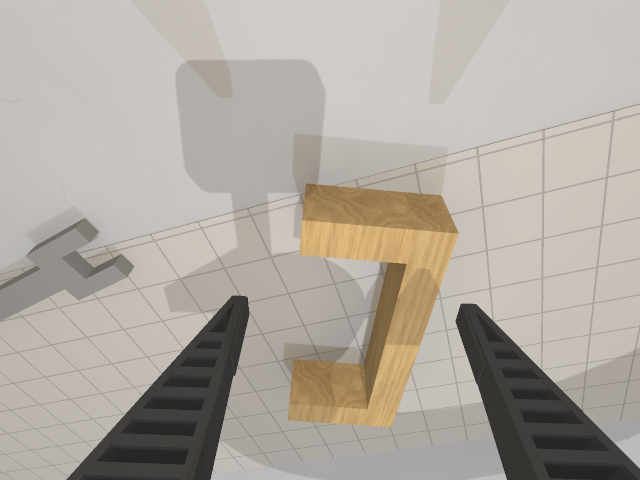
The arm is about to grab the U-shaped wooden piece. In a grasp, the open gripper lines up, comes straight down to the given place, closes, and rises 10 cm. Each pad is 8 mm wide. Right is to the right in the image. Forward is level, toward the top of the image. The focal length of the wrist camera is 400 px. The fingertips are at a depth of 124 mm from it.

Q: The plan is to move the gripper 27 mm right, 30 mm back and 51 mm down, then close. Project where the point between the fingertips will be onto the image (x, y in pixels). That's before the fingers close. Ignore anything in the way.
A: [403, 275]

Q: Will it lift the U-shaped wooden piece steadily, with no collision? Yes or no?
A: Yes

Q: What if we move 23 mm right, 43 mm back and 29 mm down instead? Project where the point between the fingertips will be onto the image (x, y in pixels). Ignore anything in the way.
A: [399, 333]

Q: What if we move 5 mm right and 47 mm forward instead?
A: [384, 170]
